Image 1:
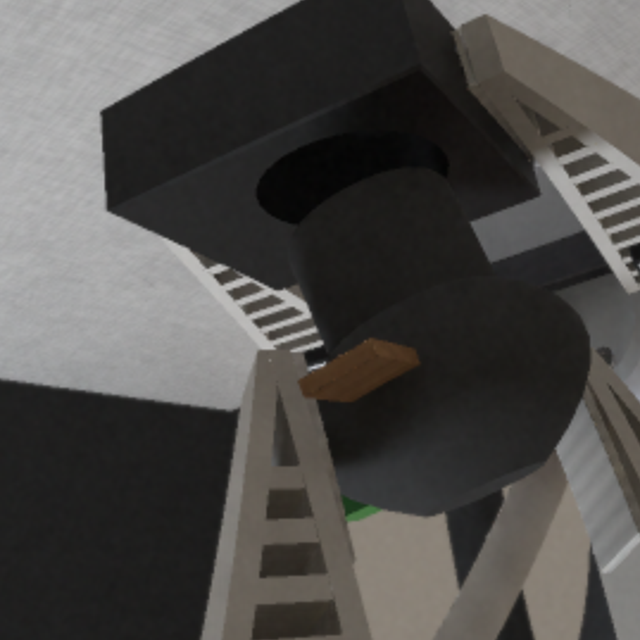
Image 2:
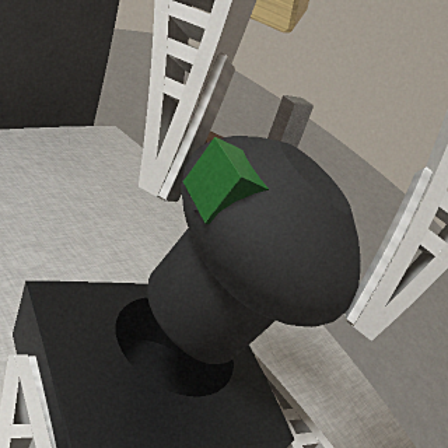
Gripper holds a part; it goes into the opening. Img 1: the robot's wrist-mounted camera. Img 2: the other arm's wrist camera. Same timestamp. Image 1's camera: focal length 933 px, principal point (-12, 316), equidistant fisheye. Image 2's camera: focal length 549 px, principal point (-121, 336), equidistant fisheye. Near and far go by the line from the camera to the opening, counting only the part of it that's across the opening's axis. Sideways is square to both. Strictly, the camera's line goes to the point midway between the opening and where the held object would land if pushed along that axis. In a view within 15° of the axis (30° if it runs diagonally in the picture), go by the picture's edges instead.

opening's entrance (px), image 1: (353, 183)
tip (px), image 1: (366, 218)
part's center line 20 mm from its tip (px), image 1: (430, 356)
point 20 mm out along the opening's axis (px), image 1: (376, 324)
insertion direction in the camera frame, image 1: [0.00, -0.93, 0.36]
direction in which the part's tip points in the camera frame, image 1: [-0.24, -0.87, 0.43]
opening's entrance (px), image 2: (176, 343)
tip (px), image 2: (192, 315)
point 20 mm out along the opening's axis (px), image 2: (215, 266)
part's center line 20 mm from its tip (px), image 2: (255, 247)
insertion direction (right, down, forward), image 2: [0.00, 0.68, 0.73]
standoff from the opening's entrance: 6.3 mm
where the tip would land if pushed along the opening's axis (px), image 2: (180, 337)
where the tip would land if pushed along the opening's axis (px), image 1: (358, 175)
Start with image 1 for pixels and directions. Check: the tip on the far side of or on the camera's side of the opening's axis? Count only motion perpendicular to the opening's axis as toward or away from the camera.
camera's side
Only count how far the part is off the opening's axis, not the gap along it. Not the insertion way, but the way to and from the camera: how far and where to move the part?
2.0 mm farther from the camera
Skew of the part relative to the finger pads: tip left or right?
left
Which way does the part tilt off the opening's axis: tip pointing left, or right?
left
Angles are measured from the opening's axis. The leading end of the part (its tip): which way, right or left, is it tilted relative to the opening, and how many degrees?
Left, 15°
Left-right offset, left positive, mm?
-0.9 mm
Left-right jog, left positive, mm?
0.9 mm
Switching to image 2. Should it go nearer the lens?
Yes
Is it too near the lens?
No
